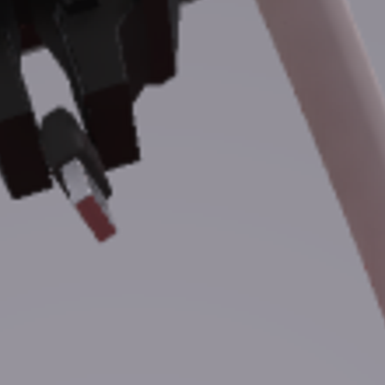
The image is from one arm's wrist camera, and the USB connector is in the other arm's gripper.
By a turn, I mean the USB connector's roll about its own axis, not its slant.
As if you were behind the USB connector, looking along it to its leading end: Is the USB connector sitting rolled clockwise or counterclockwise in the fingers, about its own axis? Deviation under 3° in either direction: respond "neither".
clockwise
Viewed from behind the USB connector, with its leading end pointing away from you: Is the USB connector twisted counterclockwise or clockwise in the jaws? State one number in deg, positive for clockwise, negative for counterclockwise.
+17
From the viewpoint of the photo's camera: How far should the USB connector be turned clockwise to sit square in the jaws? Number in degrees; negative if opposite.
+17
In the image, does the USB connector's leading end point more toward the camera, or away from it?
toward
